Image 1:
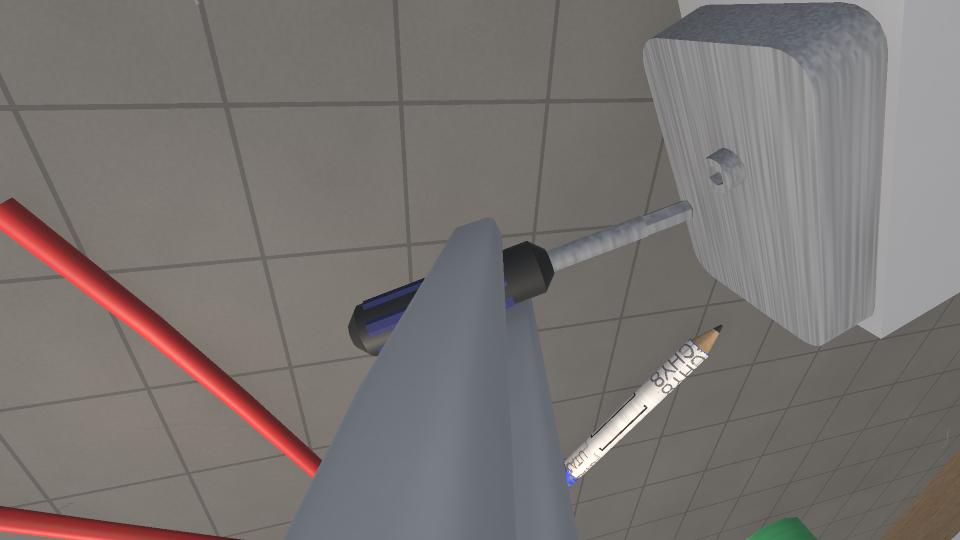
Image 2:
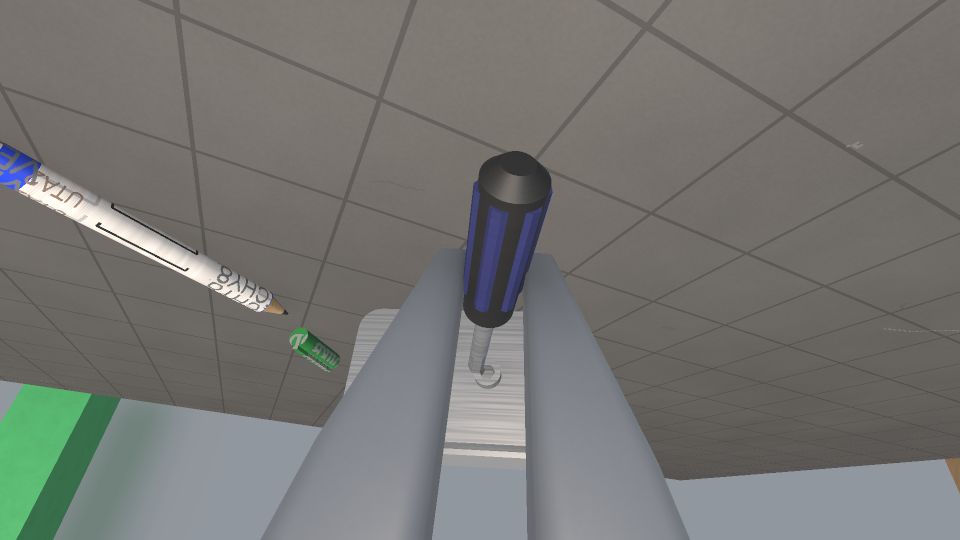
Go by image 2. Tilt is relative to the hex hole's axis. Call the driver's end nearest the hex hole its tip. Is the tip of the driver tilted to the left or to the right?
The tip is tilted to the left.
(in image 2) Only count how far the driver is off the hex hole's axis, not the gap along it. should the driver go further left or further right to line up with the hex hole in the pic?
further right
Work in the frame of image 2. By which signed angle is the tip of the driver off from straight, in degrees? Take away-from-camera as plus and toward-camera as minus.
-2.7°
